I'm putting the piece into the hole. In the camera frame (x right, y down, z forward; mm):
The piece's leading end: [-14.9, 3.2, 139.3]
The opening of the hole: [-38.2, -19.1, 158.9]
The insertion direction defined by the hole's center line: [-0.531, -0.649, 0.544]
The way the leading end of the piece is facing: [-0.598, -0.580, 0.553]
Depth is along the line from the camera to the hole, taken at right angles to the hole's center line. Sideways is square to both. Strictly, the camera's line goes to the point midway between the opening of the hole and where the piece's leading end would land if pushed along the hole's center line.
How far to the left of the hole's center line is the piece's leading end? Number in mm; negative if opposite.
-4.0

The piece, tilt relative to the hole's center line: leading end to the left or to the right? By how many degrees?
Left, 5 degrees

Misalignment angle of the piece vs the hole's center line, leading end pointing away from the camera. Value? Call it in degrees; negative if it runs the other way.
2
